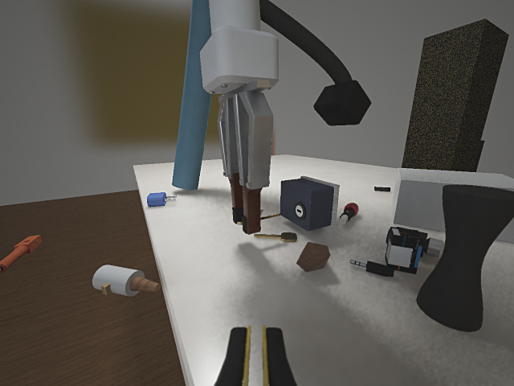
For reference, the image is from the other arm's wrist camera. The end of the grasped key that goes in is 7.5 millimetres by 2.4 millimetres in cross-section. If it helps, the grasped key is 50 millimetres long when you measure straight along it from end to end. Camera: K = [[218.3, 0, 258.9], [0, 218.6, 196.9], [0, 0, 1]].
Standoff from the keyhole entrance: 25.2 mm
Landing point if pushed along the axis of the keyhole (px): (298, 210)
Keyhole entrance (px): (299, 211)

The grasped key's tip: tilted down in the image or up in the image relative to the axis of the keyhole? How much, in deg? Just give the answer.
Up, 1 degree
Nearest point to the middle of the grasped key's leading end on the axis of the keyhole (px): (280, 214)

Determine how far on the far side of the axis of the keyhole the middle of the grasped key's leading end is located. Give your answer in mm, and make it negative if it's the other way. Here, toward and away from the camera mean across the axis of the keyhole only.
2.1

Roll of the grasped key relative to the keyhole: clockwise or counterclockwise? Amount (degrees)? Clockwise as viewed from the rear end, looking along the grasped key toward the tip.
Can't tell exactly from this view: somewhere between 8 degrees counterclockwise and 70 degrees counterclockwise. A closer look or another angle would help.

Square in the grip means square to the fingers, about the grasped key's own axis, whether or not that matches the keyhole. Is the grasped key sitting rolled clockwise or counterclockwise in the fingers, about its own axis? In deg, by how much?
Hard to tell from this view: somewhere between 2 degrees clockwise and 60 degrees counterclockwise. I'd look again from closer, or from another side.
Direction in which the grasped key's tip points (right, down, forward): [0.89, -0.16, 0.43]
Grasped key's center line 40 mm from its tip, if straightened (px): (247, 220)
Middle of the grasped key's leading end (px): (279, 214)
